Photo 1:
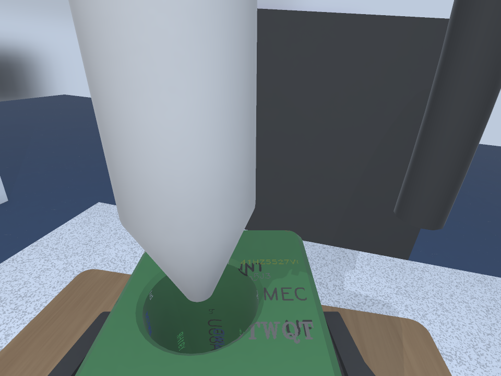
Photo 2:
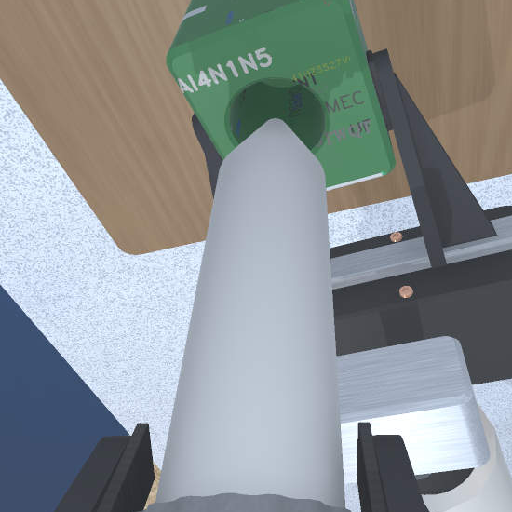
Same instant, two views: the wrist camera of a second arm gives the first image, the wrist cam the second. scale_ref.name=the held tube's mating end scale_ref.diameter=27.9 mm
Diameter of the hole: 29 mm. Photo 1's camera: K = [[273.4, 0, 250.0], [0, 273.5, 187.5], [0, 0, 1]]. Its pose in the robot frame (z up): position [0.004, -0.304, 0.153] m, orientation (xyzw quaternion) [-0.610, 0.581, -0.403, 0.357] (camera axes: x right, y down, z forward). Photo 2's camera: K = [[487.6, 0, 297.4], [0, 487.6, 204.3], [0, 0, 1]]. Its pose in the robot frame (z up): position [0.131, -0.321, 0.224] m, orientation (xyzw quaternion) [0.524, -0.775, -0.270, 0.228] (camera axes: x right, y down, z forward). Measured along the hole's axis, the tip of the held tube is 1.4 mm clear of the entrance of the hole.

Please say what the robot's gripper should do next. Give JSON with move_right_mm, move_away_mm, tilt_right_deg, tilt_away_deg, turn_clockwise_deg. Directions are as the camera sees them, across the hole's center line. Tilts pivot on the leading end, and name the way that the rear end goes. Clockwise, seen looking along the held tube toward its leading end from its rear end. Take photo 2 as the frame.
{"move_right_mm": 0.4, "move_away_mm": -0.2, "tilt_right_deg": 0, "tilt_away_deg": 0, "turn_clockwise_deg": 0}
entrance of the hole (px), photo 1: [201, 295]
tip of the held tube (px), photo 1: [199, 291]
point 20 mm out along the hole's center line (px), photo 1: [195, 228]
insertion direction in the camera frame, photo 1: [0.00, 0.91, 0.42]
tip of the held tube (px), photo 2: [275, 128]
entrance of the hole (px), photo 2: [277, 125]
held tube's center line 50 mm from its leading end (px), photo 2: [267, 254]
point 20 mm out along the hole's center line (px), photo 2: [274, 166]
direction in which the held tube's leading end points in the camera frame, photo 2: [0.00, -0.68, 0.73]
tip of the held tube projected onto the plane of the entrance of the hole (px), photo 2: [275, 125]
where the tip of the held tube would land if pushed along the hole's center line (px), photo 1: [199, 295]
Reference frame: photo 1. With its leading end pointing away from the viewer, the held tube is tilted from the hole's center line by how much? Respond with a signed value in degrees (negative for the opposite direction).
0
